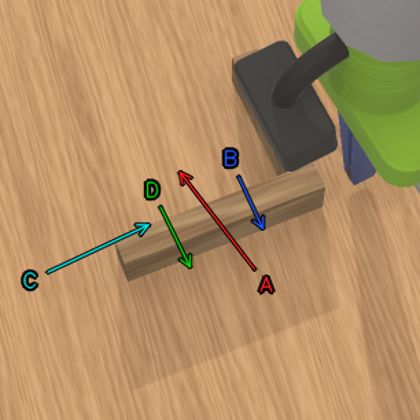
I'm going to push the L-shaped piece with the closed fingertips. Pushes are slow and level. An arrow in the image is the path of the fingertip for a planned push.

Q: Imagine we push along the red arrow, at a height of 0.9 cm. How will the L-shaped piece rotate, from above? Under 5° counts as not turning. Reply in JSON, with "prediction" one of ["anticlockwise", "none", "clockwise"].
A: {"prediction": "clockwise"}
